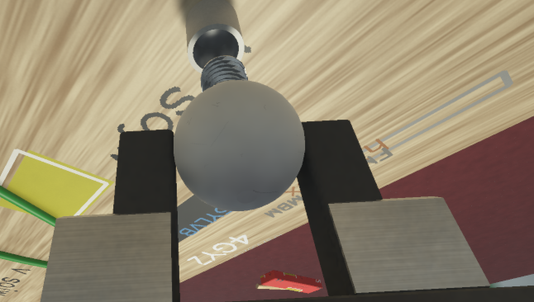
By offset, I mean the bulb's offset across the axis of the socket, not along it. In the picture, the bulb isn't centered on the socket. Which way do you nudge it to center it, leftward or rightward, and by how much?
Leftward, 1.0 mm
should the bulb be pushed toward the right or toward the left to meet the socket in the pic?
toward the left
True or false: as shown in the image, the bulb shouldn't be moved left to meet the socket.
False
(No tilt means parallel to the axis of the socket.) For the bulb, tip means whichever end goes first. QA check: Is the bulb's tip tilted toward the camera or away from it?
The tip is tilted 5° away from the camera.
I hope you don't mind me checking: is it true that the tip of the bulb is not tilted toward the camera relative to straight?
Yes
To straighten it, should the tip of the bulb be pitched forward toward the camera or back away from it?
The tip should be pitched forward toward the camera.
